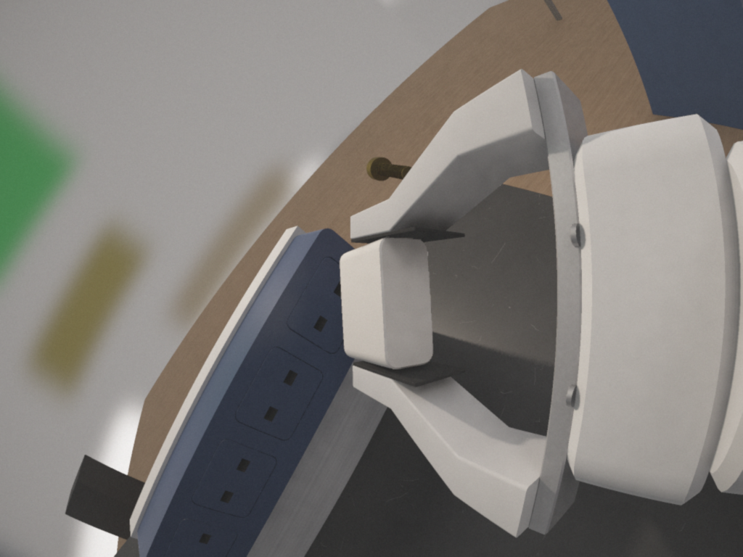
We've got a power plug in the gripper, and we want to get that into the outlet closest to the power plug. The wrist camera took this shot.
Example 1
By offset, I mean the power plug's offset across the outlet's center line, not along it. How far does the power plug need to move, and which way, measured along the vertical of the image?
2 mm toward the bottom

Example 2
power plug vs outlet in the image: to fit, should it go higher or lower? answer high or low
low

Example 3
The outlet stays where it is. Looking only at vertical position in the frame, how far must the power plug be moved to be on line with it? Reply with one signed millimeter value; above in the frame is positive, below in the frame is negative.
-2 mm

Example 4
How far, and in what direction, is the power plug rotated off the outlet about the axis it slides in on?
34 degrees counterclockwise

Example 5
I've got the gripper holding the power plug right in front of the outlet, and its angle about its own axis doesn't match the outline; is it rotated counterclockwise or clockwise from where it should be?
It's rotated 34° counterclockwise from where it should be.

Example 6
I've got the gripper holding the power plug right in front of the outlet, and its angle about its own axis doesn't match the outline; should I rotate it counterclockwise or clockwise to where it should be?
Rotate it 34° clockwise.

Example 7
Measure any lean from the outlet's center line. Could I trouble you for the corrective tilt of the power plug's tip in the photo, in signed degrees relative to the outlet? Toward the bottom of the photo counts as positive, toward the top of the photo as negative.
-4°

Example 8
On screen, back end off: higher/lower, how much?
Higher, 4°

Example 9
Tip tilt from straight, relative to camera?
9° away from the camera.

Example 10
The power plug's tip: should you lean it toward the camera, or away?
toward

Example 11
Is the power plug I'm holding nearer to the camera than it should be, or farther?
It's nearer than it should be.

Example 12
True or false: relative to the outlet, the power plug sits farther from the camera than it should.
False

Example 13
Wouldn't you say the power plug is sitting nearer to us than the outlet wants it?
Yes
